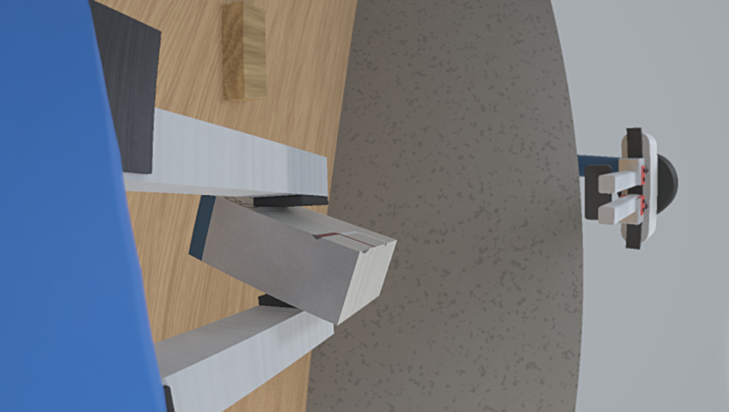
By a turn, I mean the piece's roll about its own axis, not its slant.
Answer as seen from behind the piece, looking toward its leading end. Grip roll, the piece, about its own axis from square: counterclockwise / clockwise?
Clockwise
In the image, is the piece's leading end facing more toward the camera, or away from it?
Away
